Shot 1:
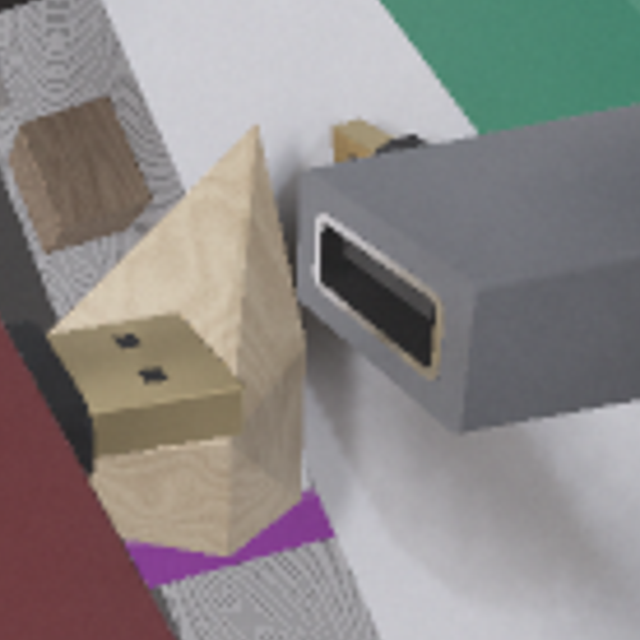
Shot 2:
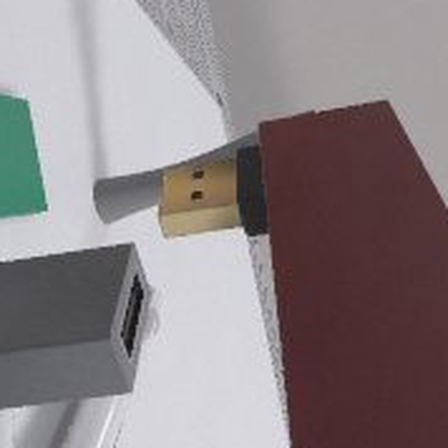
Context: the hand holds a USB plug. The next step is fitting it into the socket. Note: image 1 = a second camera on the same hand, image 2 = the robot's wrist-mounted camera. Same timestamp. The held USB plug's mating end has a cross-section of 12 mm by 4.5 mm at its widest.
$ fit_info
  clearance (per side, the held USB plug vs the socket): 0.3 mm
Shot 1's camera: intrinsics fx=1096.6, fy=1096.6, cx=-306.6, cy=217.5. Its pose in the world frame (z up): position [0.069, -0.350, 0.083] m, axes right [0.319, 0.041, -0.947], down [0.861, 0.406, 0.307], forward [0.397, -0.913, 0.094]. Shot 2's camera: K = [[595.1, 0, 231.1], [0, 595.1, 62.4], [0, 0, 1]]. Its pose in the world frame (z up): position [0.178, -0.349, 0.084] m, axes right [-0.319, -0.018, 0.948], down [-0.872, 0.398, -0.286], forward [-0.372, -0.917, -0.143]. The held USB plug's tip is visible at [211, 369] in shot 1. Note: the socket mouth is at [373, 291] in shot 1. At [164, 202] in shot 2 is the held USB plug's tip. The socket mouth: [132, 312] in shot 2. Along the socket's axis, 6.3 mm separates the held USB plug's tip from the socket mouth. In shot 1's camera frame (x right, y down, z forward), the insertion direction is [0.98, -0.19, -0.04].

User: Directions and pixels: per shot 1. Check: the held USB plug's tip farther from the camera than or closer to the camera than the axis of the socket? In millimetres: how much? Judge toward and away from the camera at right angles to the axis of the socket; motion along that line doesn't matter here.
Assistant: 14.6 mm farther

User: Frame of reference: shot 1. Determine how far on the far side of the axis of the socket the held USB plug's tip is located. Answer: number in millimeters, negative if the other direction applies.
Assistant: +14.6

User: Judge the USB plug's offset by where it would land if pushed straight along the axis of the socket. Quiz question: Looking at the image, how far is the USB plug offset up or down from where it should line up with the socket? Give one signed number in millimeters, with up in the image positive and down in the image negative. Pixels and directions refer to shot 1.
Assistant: -3.4 mm

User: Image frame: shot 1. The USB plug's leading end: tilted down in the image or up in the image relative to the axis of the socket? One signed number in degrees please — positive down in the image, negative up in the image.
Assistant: +1

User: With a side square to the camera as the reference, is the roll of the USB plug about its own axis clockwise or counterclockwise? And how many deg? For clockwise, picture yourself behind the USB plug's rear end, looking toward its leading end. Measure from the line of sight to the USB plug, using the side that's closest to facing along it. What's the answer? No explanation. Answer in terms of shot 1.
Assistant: 36° clockwise
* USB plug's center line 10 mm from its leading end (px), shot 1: [87, 390]
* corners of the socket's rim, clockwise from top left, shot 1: [322, 219], [437, 303], [431, 372], [319, 281]
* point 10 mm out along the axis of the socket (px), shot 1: [226, 319]
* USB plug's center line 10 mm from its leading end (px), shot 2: [228, 192]
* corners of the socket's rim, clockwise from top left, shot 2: [135, 268], [143, 293], [129, 361], [120, 334]
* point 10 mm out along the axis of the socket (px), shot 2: [199, 303]
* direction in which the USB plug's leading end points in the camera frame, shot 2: [-0.98, 0.17, 0.07]
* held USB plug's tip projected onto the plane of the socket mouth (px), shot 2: [125, 208]
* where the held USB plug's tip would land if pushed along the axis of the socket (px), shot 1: [290, 354]

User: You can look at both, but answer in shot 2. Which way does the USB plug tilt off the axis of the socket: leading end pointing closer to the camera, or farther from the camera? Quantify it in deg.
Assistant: 1° closer
